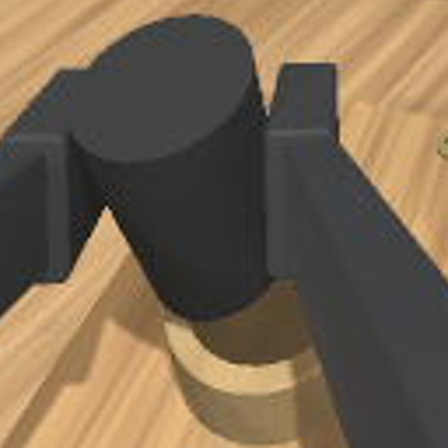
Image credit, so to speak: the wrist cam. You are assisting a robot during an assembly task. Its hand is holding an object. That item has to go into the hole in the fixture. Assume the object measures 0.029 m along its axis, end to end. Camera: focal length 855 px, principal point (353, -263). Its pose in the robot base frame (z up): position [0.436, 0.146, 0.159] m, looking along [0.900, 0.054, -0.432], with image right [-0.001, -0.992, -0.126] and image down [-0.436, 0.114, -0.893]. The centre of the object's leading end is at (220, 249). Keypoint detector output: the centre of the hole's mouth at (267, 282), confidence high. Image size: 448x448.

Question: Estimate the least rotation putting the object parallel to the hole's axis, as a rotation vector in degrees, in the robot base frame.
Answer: [4, 4, 0]
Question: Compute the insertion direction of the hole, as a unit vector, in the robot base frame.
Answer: [-0.10, 0.04, -0.99]
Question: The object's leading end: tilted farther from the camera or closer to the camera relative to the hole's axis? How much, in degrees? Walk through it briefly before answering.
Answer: Leading end at (220, 249)
20 mm back along its center line: (181, 137)
If it were straight, that would be at (196, 127)
The difference has a component of 5.7 px closer to the camera
At about 6.19 px/mm, that's 5.7 / 6.19 = 0.9 mm
Its back end leans asin(0.9 / 20) = 3° that way, so its leading end points farther from the camera
Final answer: farther, 3°
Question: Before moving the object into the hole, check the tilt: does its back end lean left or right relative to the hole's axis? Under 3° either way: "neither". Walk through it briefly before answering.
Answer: Leading end at (220, 249)
20 mm back along its center line: (181, 137)
If it were straight, that would be at (196, 127)
The difference has a component of 16.0 px left
At about 8.77 px/mm, that's 16.0 / 8.77 = 1.8 mm
Its back end leans asin(1.8 / 20) = 5° that way, so its leading end points right
Final answer: left
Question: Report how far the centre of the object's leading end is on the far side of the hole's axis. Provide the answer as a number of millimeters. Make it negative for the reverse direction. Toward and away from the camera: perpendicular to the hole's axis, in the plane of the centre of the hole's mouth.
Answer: 3.6
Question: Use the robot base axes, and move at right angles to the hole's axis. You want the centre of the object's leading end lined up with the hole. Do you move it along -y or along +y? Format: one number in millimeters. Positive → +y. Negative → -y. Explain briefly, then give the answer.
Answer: Move right ≈ 5.0 mm, along [0.28, -0.96, -0.06]
Move farther from the camera ≈ -3.6 mm, along [0.95, 0.29, -0.09]
y: 5.0 × -0.96 + -3.6 × 0.29 = -5.8 mm
Final answer: -5.8
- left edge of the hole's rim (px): (185, 309)
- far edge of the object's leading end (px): (210, 192)
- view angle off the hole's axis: 39°
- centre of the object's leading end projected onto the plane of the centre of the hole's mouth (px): (224, 269)
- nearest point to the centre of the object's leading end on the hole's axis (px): (263, 261)
